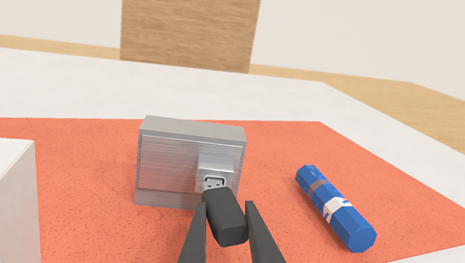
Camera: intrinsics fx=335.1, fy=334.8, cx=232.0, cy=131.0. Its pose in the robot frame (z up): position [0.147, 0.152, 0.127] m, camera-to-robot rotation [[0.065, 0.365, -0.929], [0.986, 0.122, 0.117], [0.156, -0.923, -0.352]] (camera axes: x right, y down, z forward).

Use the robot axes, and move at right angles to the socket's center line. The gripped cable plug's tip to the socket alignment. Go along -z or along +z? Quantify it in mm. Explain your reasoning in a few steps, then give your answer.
Move right ≈ 1.7 mm, along [0.00, 0.99, 0.15]
Move to the far side ≈ -1.0 mm, along [0.00, 0.15, -0.99]
z: 1.7 × 0.15 + -1.0 × -0.99 = 1.2 mm
Final answer: +z, 1.2 mm
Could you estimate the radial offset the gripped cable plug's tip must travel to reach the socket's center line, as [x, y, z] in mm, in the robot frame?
[0.0, 1.5, 1.3]
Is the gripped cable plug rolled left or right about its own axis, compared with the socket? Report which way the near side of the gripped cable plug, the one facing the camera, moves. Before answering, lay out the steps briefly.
Across its tip, its midline runs from (202, 186) to (220, 183)
Matched to the socket, that would run from (202, 185) to (220, 185)
So it's rolled about 9° left
Final answer: left
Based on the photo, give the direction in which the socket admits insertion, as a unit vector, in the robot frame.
[-1.00, 0.00, 0.00]
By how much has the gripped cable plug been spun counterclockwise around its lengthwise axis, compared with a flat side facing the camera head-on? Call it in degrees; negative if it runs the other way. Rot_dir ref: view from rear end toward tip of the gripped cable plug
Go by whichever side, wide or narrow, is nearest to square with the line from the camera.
-19
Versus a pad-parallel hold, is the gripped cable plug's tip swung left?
yes
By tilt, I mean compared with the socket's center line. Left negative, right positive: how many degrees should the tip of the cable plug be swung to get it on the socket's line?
12°
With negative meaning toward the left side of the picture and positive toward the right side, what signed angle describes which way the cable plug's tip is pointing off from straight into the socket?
-12°
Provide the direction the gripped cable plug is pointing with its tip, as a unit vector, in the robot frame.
[-0.98, -0.21, -0.02]
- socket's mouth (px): (214, 182)
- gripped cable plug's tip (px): (211, 185)
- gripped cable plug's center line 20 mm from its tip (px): (220, 205)
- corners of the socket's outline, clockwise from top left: (205, 176), (225, 178), (223, 188), (204, 186)
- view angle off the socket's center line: 30°
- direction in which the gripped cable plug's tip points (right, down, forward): [-0.28, -0.36, 0.89]
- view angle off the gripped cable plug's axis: 33°
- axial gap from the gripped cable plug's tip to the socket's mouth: 1.2 mm
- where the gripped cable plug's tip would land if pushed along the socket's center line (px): (211, 184)
